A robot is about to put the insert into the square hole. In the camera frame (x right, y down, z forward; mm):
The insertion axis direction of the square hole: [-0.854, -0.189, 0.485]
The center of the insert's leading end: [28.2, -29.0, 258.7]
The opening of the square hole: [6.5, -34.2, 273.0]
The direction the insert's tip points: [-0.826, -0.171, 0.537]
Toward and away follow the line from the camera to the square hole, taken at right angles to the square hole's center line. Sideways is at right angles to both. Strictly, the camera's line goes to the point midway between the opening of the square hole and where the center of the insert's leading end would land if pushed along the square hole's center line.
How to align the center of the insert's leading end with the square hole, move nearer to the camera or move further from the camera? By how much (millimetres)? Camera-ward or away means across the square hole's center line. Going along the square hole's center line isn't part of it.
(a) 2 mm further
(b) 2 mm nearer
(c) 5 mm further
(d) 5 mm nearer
a
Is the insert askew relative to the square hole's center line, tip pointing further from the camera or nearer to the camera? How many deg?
3.3° further
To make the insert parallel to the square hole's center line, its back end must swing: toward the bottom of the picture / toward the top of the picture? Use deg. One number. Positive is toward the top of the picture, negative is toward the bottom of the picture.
-1.1
